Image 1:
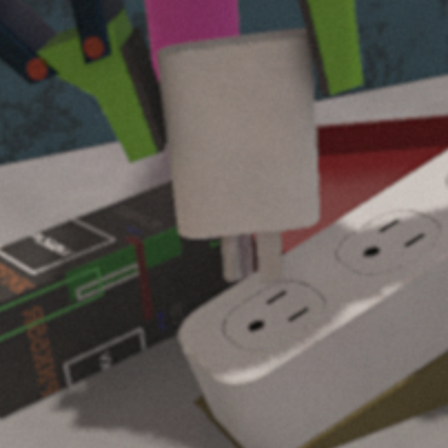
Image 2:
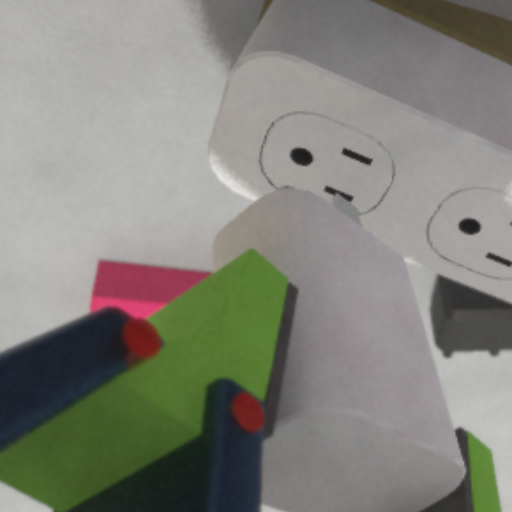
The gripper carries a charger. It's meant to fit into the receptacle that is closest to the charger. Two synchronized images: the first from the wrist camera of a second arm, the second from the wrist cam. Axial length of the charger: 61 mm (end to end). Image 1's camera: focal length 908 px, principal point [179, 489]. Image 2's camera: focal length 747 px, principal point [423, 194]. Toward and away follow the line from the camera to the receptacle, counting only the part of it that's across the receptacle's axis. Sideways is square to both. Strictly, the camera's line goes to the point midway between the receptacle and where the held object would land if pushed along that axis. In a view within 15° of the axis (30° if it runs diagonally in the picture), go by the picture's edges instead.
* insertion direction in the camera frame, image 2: [0.14, -0.67, 0.73]

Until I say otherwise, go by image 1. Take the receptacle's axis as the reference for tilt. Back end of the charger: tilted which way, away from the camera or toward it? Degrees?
Away from the camera, 15°

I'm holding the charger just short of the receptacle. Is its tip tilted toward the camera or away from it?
Toward the camera.

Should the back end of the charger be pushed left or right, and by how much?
Left, 15°

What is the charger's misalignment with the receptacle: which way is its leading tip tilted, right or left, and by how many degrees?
Left, 15 degrees
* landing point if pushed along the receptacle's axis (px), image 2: [322, 162]
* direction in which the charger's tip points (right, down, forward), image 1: [0.12, 0.86, 0.50]
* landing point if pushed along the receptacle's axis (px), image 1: [268, 316]

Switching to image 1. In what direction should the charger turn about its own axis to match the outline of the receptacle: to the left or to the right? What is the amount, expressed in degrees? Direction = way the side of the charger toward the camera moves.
right, 29°
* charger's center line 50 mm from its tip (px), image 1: [237, 88]
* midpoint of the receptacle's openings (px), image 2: [326, 167]
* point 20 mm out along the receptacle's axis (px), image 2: [302, 230]
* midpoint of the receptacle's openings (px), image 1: [272, 315]
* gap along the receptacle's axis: 15 mm
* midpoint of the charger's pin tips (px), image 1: [253, 277]
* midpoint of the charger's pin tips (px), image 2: [305, 207]
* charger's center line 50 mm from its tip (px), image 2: [339, 413]

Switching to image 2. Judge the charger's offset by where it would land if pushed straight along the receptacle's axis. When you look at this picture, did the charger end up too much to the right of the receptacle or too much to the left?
left
